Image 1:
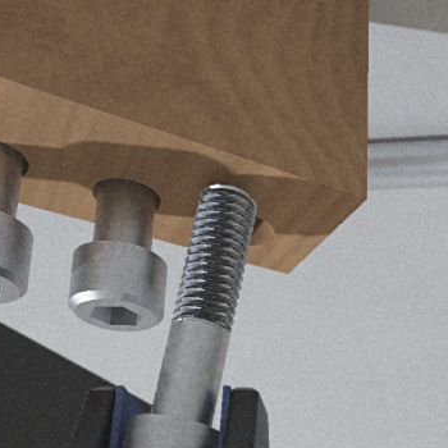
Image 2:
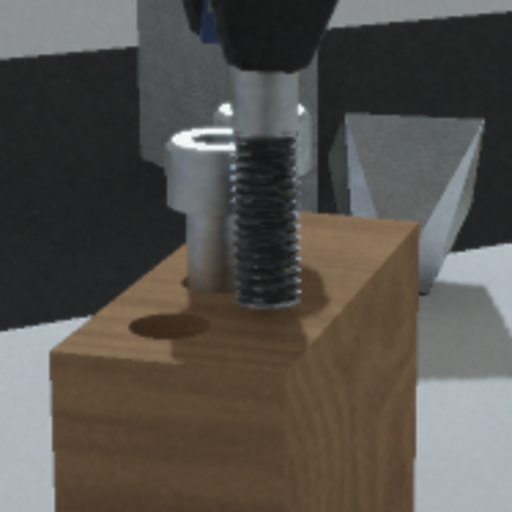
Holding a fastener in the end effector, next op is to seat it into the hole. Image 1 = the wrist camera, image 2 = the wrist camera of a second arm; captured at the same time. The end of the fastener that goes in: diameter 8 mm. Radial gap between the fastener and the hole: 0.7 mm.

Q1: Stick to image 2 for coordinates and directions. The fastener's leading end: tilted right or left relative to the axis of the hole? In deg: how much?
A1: 0 deg
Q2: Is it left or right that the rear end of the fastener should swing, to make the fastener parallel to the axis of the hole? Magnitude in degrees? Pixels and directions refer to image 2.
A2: 0 deg
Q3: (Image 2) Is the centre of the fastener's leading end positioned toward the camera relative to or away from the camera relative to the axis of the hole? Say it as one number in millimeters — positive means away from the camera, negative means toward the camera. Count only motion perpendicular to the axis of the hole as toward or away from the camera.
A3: 2.3
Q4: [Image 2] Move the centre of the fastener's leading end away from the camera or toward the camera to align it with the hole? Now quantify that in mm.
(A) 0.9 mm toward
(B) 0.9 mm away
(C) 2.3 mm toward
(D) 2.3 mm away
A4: C
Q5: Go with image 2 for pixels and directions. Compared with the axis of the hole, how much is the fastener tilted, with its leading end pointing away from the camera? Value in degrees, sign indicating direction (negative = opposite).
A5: -8
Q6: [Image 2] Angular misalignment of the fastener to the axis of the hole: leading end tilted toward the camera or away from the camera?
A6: toward
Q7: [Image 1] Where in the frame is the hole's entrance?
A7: [243, 230]
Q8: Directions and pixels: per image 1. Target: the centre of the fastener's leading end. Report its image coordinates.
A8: [229, 199]
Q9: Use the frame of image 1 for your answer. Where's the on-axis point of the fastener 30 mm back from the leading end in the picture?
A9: [185, 403]
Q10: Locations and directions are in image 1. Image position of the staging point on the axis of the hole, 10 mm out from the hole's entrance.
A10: [240, 291]
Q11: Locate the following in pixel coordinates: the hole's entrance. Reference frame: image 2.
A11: [169, 326]
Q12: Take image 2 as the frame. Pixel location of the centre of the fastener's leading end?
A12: [267, 303]
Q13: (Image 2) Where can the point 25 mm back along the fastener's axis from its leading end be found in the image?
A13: [264, 88]
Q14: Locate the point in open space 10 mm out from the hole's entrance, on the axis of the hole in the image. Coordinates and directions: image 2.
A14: [167, 242]
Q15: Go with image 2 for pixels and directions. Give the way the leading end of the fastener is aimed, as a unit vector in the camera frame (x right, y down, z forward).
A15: [0.00, 0.99, 0.15]
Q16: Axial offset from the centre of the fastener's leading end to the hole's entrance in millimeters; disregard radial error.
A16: 1.7 mm
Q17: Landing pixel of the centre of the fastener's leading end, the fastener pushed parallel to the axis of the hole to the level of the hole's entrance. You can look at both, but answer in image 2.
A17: [267, 318]
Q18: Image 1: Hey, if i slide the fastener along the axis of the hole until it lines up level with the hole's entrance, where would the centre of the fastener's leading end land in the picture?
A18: [230, 187]
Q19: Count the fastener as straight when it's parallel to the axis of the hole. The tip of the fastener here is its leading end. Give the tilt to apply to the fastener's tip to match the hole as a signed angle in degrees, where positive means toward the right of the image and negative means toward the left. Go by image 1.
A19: -8°
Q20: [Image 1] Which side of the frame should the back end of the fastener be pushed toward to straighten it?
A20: Right
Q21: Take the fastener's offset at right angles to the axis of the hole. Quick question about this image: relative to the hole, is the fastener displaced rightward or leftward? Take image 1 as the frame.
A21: It's displaced leftward.
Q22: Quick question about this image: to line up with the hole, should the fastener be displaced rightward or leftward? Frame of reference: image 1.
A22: It should be displaced rightward.
